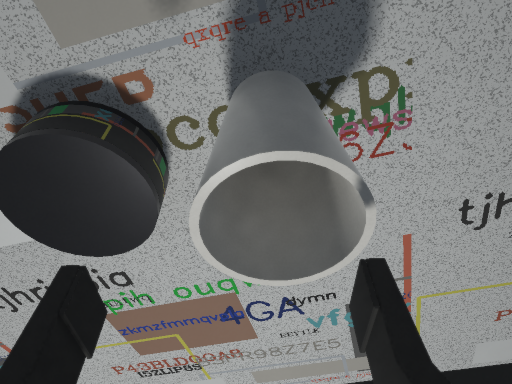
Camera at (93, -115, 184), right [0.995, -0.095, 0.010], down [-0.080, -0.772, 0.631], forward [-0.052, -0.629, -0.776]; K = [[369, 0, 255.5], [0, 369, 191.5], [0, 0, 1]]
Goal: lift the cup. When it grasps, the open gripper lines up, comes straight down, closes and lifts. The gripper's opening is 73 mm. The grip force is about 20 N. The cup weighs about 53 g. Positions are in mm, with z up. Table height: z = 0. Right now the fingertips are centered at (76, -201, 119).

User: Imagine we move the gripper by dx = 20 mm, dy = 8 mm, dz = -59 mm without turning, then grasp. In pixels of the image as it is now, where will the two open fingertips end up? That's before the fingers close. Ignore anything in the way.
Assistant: (188, 148) and (374, 144)

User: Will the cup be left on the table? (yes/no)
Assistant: no
